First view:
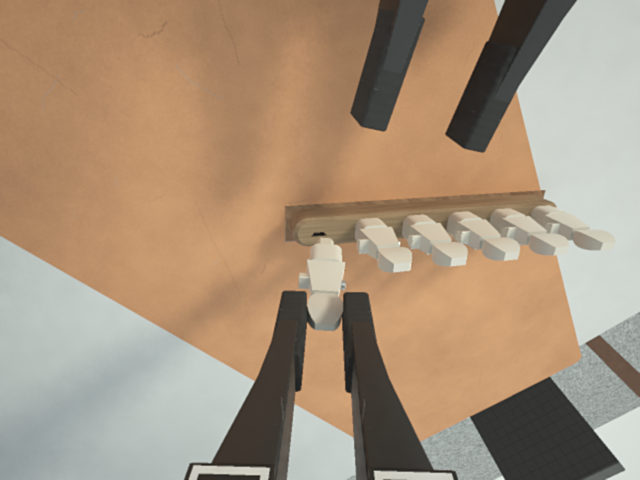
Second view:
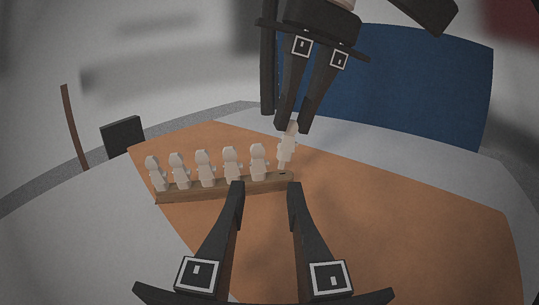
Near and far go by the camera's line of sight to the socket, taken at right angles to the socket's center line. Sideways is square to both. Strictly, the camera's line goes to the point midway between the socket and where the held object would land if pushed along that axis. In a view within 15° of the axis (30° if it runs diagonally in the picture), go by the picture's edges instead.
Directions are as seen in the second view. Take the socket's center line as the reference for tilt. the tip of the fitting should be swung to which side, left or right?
right
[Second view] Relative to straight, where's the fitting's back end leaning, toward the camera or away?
It's leaning away from the camera.
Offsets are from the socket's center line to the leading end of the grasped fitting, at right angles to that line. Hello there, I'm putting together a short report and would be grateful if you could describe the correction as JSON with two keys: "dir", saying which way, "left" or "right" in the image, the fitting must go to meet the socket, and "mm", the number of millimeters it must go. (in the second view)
{"dir": "right", "mm": 1.9}
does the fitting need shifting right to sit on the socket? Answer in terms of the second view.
yes
